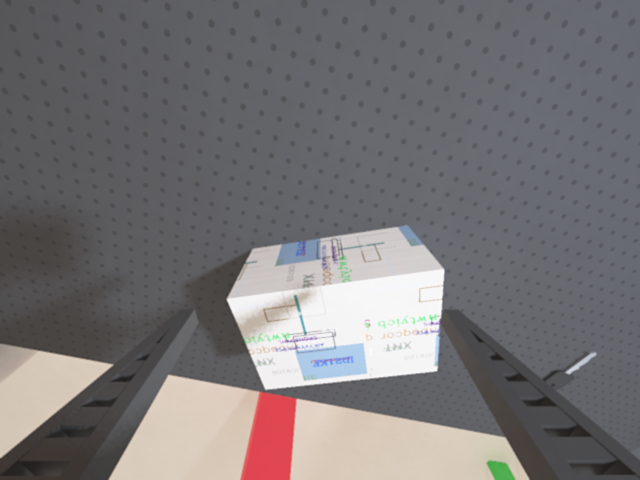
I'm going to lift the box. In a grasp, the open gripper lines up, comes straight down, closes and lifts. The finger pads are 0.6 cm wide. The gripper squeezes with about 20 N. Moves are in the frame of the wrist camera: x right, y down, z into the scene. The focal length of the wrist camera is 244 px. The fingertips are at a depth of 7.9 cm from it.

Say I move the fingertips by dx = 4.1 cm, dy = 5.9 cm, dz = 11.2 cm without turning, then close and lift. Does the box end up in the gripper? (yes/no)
no
